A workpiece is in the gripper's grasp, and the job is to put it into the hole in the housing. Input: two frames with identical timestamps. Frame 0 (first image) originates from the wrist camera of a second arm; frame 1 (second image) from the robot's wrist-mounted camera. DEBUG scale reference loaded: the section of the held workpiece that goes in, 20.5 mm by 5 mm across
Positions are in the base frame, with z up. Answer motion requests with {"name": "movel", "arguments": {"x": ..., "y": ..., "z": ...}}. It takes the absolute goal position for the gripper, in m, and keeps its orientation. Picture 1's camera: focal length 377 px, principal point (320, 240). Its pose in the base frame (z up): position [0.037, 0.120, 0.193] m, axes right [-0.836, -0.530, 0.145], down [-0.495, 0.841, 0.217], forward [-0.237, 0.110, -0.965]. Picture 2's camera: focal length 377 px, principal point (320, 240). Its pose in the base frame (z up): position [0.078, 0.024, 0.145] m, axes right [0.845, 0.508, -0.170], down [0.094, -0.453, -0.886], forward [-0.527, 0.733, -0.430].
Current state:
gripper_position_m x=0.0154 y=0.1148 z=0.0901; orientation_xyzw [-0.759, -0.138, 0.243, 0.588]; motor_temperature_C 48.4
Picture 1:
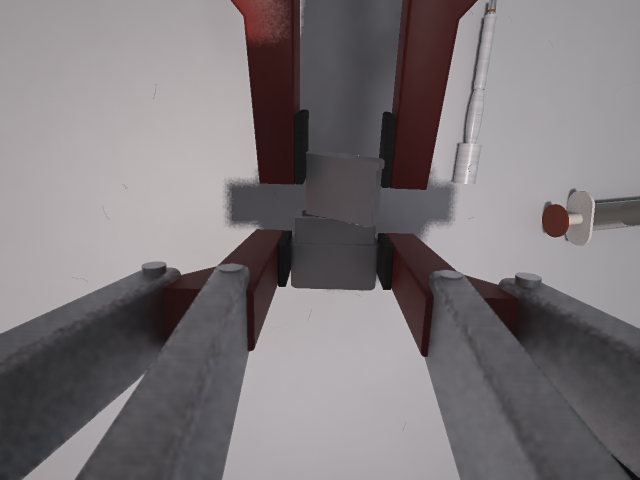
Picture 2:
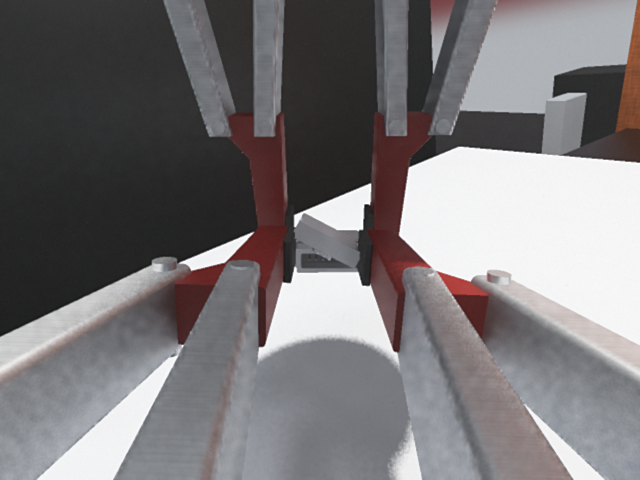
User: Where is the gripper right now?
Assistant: x=0.0154 y=0.1148 z=0.0901
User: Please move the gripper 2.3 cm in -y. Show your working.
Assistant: Now at x=0.0154 y=0.1148 z=0.0901
Move by x=0.0000 y=-0.0230 z=0.0000
x: 0.0154 + 0.0000 = 0.0154
y: 0.1148 - 0.0230 = 0.0918
z: 0.0901 + 0.0000 = 0.0901
Answer: {"name": "movel", "arguments": {"x": 0.0154, "y": 0.0918, "z": 0.0901}}
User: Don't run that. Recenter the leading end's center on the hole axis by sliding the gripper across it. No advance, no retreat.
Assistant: {"name": "movel", "arguments": {"x": 0.0160, "y": 0.1125, "z": 0.0786}}
